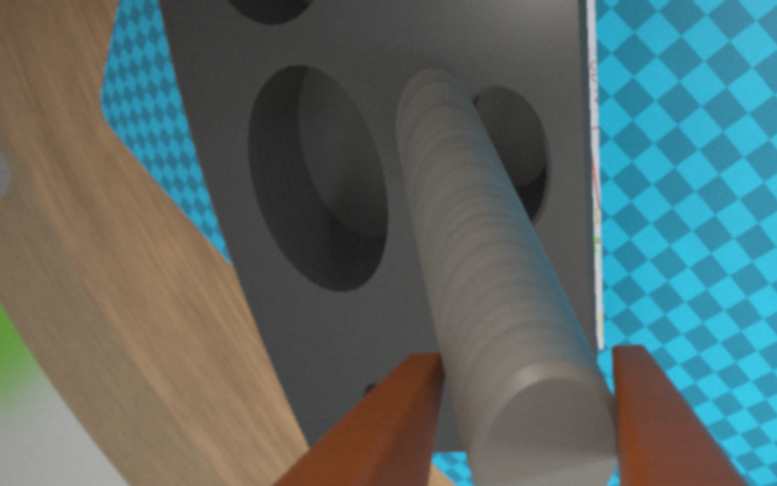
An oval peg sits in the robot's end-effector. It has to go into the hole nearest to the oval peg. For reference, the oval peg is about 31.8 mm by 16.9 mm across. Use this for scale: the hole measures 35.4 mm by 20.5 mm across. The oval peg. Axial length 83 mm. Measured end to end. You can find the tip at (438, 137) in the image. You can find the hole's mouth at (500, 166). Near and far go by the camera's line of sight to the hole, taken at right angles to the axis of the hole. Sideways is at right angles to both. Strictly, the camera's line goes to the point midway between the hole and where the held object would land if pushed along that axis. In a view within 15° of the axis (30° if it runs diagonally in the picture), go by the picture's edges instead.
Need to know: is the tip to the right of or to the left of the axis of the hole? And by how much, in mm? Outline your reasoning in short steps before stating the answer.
Tip at (438, 137), hole at (500, 166)
Gap along the axis ≈ 8.4 mm
Pushed straight in, it lands at (445, 126)
Its miss has a component of 67.3 px to the left
Scale that way ≈ 4.48 px/mm
Offset = 67.3 / 4.48 = 15.0 mm
So: Left, 15.0 mm

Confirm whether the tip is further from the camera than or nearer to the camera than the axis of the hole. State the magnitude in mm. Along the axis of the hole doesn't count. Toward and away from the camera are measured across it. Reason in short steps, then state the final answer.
Tip at (438, 137), hole at (500, 166)
Gap along the axis ≈ 8.4 mm
Pushed straight in, it lands at (445, 126)
Its miss has a component of 14.0 px nearer to the camera
Scale that way ≈ 4.24 px/mm
Offset = 14.0 / 4.24 = 3.3 mm
So: Nearer, 3.3 mm

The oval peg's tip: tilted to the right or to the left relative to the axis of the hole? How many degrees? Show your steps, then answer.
Tip at (438, 137)
50 mm back along its center line: (485, 281)
If it were straight, that would be at (366, 248)
The difference has a component of 122.7 px to the right
At about 7.13 px/mm, that's 122.7 / 7.13 = 17.2 mm
Its tail end leans asin(17.2 / 50) = 20° that way, so its tip points to the left
So: Left, 20°

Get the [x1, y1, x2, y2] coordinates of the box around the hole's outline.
[455, 90, 546, 235]

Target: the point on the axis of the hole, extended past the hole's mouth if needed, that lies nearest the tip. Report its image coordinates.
(496, 179)
